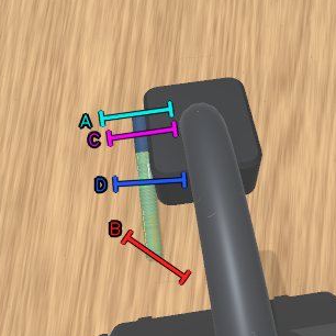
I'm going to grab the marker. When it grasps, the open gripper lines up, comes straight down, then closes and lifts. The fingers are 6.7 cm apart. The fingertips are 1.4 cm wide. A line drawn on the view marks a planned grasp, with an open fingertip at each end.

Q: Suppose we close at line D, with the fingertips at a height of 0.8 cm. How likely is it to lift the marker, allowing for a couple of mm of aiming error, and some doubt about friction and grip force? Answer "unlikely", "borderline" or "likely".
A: likely
